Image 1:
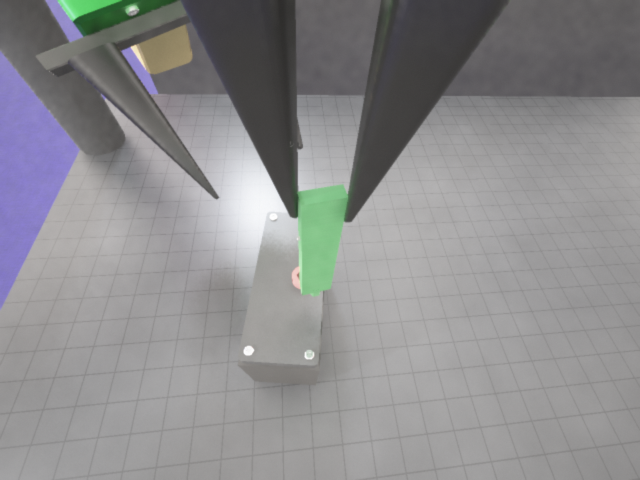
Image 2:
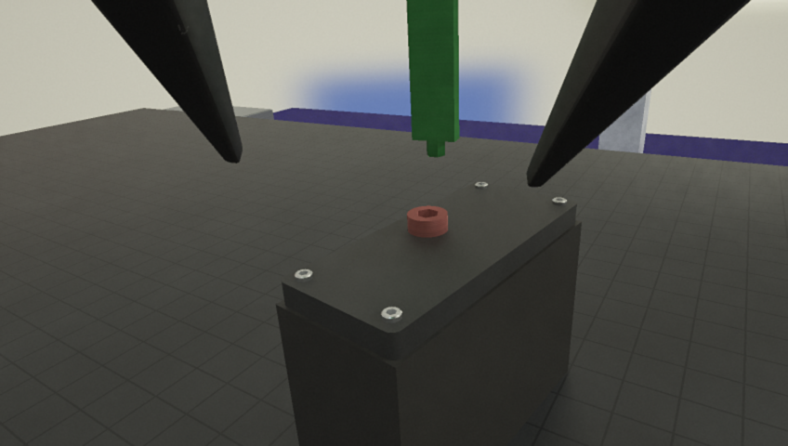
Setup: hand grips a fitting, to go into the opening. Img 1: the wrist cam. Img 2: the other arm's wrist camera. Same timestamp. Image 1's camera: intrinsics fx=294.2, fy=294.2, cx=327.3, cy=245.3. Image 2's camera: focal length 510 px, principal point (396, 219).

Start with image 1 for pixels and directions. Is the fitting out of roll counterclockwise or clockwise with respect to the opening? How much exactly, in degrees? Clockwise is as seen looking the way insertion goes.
19 deg counterclockwise

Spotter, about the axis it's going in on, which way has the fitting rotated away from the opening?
Counterclockwise
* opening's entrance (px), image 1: (302, 275)
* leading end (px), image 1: (314, 291)
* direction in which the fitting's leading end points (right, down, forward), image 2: [0.05, 0.92, 0.38]

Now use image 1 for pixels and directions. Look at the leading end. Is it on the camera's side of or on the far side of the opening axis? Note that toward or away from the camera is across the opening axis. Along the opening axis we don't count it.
camera's side

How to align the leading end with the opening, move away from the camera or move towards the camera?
away
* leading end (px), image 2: (435, 155)
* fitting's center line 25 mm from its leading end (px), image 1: (316, 271)
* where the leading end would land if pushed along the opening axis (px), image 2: (436, 194)
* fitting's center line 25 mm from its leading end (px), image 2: (434, 83)
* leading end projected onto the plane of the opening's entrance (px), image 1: (314, 301)
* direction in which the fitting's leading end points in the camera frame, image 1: [-0.07, 0.52, 0.85]
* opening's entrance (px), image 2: (427, 213)
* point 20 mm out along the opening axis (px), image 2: (425, 155)
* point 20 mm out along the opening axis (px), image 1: (302, 260)

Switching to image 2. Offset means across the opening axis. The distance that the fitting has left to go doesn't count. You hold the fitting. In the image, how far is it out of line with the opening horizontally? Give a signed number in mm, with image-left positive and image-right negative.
-4 mm

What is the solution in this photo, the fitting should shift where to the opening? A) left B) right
A
